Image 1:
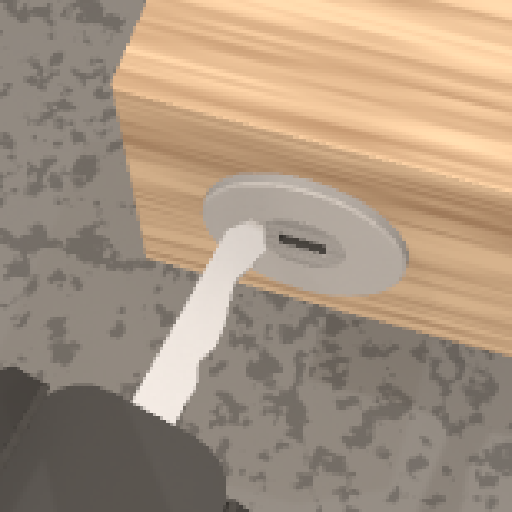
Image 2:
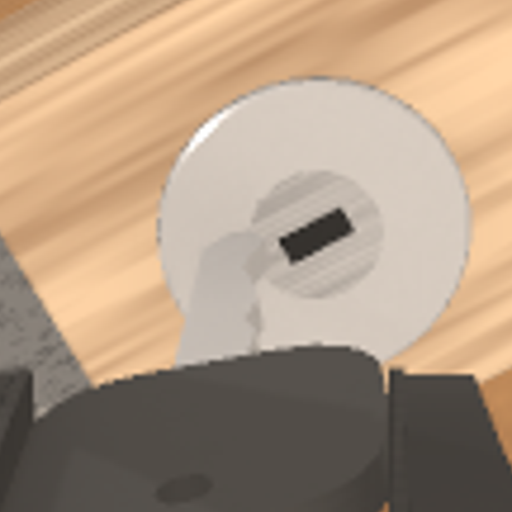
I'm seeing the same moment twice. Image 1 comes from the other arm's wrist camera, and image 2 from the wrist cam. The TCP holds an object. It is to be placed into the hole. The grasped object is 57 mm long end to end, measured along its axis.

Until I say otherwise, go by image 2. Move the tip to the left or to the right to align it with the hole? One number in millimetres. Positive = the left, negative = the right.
-7
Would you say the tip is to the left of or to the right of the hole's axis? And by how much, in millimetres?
7 mm left
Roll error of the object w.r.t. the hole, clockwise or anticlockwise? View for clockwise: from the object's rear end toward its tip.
Clockwise
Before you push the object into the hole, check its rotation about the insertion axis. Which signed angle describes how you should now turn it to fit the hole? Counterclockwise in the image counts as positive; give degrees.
+16°
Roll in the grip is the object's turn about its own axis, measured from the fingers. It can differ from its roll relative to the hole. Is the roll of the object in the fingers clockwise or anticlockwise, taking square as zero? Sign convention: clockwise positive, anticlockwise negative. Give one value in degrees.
-11
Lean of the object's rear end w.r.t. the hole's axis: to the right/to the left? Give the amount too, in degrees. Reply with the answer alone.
8° left
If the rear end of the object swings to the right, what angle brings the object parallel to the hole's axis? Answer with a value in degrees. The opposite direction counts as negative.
8
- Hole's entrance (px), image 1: (302, 244)
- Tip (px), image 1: (255, 226)
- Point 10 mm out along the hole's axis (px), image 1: (280, 308)
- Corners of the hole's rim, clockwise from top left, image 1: (278, 232), (325, 245), (325, 255), (279, 242)
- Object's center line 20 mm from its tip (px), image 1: (188, 349)
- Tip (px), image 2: (241, 244)
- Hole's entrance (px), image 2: (316, 235)
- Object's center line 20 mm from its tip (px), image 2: (225, 329)
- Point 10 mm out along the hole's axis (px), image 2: (328, 271)
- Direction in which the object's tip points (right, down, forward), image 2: [0.00, -0.44, 0.90]
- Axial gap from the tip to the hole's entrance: 1 mm
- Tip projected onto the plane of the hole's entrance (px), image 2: (240, 242)
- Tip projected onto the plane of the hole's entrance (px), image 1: (257, 222)
